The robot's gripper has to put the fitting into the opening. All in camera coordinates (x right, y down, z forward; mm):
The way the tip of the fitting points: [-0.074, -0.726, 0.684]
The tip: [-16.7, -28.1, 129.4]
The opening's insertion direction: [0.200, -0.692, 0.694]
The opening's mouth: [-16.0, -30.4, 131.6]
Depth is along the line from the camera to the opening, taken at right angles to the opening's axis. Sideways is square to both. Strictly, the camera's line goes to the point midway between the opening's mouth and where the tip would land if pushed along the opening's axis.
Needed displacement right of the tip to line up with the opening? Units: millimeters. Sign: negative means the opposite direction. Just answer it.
0

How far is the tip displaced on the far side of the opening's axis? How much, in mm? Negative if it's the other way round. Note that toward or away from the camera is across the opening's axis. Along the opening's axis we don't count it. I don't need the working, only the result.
0

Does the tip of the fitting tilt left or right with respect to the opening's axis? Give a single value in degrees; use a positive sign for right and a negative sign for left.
-15
